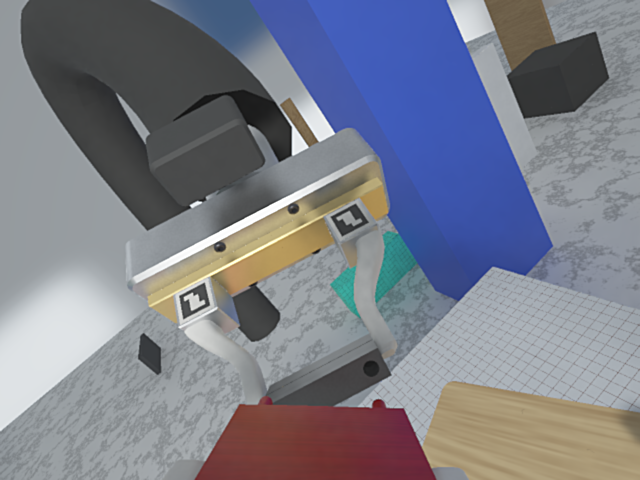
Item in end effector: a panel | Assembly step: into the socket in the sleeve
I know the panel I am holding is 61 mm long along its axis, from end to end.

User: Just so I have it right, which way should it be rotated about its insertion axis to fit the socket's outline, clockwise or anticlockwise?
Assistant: Anticlockwise
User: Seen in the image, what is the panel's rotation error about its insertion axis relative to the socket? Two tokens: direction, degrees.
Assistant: clockwise 28.2
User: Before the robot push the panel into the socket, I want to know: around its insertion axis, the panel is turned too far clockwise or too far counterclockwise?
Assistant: Too far clockwise
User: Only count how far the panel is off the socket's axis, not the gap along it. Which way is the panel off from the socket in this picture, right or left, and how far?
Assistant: Left, 1 mm
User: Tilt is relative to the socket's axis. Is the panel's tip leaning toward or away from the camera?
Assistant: It's leaning toward the camera.
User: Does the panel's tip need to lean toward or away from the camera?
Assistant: It needs to lean away from the camera.
